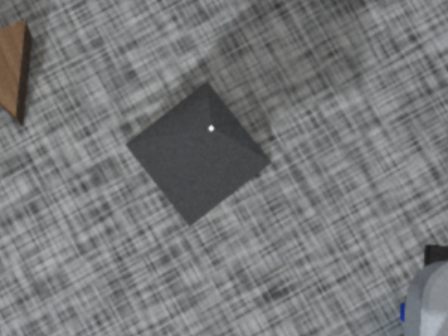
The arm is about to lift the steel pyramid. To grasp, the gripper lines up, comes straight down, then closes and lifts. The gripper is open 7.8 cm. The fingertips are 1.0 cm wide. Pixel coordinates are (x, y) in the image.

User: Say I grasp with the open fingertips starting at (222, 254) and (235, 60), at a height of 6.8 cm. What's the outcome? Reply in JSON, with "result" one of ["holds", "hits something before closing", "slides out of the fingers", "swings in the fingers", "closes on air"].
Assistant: {"result": "slides out of the fingers"}
